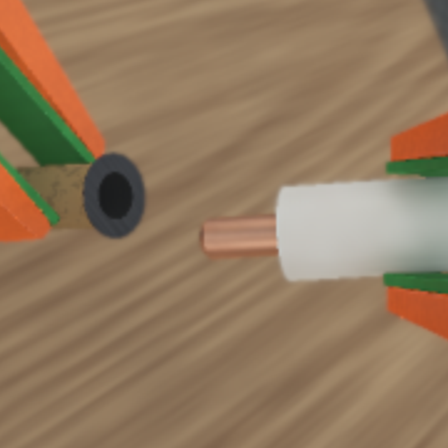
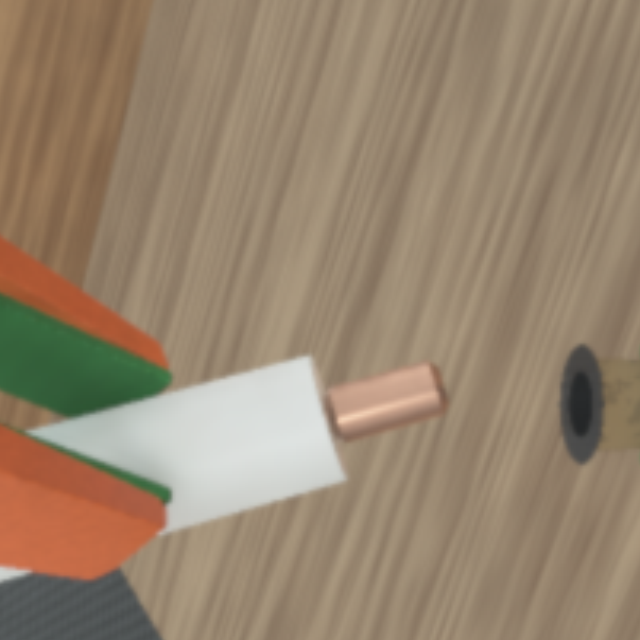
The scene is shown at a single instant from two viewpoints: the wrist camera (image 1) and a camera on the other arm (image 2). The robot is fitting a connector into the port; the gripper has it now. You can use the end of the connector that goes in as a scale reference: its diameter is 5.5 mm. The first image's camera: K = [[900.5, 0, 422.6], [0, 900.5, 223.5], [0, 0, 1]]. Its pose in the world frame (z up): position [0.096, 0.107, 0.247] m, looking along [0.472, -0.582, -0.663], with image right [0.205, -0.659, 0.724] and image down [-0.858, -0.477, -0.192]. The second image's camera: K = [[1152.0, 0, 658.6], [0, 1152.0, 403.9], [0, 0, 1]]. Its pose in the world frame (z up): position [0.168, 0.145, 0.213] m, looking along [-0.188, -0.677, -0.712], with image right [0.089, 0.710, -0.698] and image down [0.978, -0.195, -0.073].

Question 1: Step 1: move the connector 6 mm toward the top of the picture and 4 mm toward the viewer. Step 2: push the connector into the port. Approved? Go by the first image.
Not yet. Swing the connector's rear end 3° toward the bottom of the picture and 21° toward the viewer, pivoting on its tip. Then make that move, and slide it straight in.
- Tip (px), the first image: [204, 239]
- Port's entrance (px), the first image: [115, 195]
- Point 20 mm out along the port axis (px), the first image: [241, 191]
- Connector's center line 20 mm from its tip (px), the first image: [356, 229]
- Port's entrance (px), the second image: [581, 404]
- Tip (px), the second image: [443, 385]
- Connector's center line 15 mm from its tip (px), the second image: [286, 429]
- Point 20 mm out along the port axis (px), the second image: [367, 404]
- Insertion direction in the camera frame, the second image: [0.90, 0.00, 0.43]
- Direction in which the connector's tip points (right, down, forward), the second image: [0.94, -0.28, 0.20]
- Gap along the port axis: 11 mm
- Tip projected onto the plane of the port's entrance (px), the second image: [556, 386]
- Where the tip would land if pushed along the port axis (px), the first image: [135, 239]
